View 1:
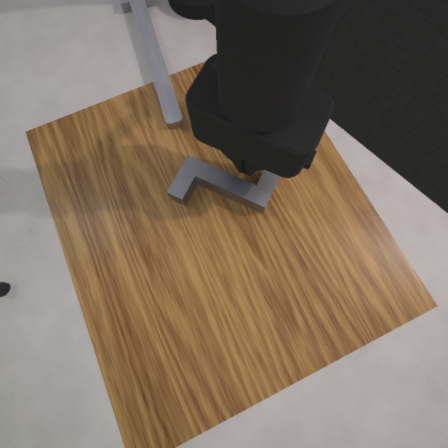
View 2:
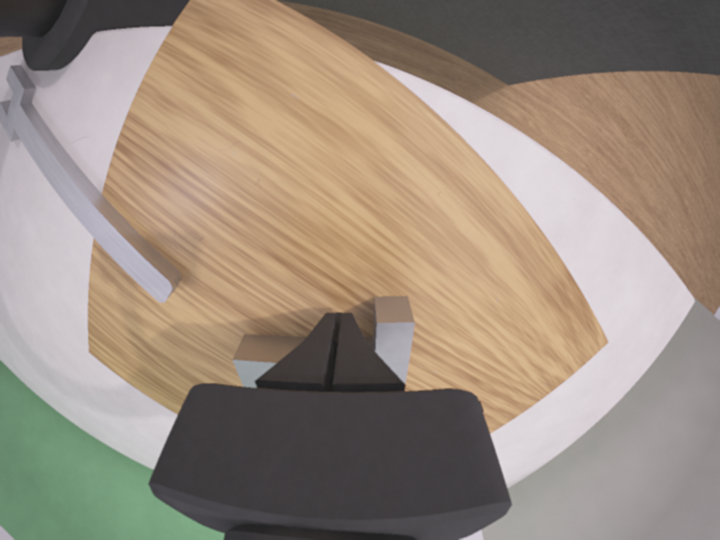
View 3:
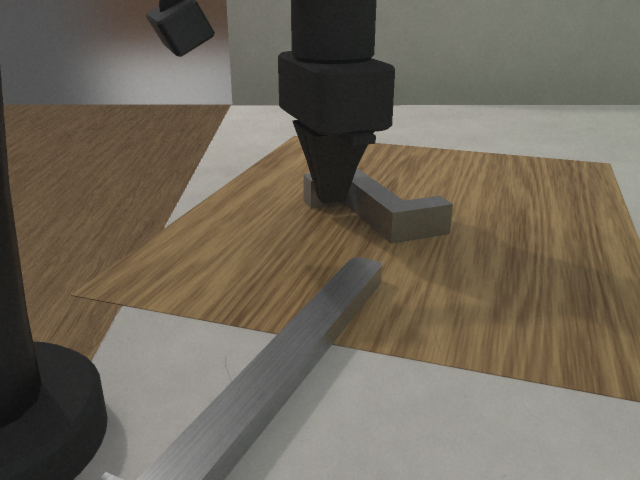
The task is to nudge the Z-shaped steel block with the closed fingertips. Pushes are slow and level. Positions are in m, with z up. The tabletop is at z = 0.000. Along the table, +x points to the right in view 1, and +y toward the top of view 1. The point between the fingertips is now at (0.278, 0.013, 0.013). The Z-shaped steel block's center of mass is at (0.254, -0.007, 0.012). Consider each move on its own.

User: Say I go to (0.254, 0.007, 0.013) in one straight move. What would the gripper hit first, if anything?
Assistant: The Z-shaped steel block

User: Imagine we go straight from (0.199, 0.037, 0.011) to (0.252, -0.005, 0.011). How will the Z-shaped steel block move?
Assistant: It slides along with almost no turn.

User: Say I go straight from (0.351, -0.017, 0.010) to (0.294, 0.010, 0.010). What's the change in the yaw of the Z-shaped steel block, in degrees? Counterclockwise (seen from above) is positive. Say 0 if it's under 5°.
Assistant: 11
